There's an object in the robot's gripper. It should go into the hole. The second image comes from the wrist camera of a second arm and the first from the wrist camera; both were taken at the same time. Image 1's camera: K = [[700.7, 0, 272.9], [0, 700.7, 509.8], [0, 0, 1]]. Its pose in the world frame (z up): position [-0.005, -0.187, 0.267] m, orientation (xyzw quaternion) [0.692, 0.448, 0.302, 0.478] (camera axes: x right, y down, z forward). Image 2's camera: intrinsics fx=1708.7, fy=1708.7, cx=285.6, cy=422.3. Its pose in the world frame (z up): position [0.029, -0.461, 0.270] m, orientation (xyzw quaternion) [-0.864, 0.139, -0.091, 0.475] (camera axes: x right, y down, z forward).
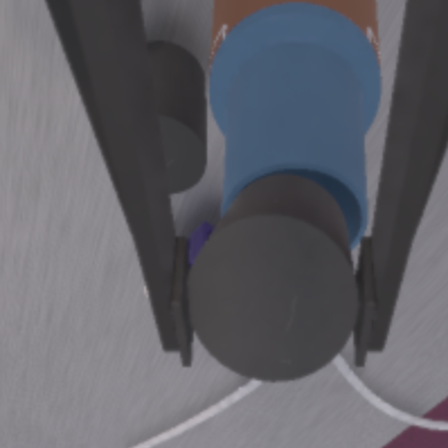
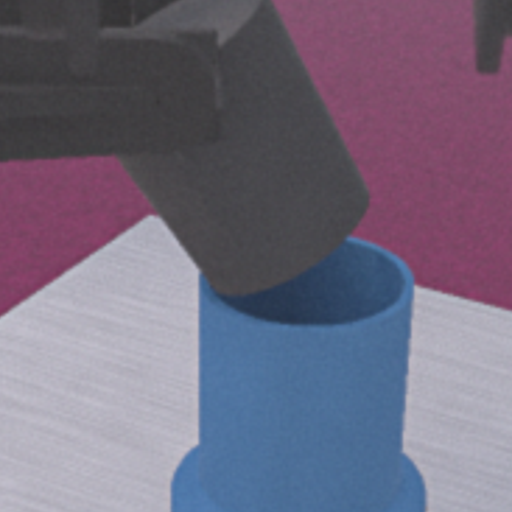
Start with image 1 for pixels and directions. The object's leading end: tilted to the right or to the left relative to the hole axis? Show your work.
Leading end at (284, 242)
30 mm back along its center line: (274, 293)
If it were straight, that would be at (284, 356)
The difference has a component of 9.1 px to the left
At about 4.99 px/mm, that's 9.1 / 4.99 = 1.8 mm
Its rear end leans asin(1.8 / 30) = 3° that way, so its leading end points to the right
=> Right
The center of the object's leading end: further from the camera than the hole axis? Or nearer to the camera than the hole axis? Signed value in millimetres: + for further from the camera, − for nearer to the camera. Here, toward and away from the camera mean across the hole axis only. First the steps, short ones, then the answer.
Image 1: leading end at (284, 242), hole at (294, 222)
Image 2: leading end at (288, 235), hole at (306, 278)
Let g be the gap along the axis, d the offset away from image 1's camera, and s the offset to the right in image 1
s ≈ -2.3 mm
In image 1 it looks 4.1 mm out along the axis: 0.73 g + 0.69 d + 0.01 s = 4.1
In image 2 it looks -3.1 mm across the axis (right is positive): 1.0 d + 0.05 s = -3.1
Solving: g = 8.5 mm, d = -3.0 mm
=> -3.0
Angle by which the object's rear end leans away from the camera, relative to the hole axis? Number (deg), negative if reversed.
-30
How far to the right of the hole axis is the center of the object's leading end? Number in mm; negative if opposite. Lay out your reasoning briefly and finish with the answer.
Leading end at (284, 242), hole at (294, 222)
Gap along the axis ≈ 8.4 mm
Pushed straight in, it lands at (284, 213)
Its miss has a component of 10.0 px to the left
Scale that way ≈ 4.33 px/mm
Offset = 10.0 / 4.33 = 2.3 mm
=> -2.3
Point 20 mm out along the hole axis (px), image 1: (294, 293)
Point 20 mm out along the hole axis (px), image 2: (310, 160)
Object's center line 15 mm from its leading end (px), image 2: (239, 156)
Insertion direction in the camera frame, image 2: [-0.03, 0.85, 0.53]
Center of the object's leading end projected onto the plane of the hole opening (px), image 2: (286, 284)
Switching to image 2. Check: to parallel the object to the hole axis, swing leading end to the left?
Yes
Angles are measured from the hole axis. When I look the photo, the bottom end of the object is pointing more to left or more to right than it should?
right
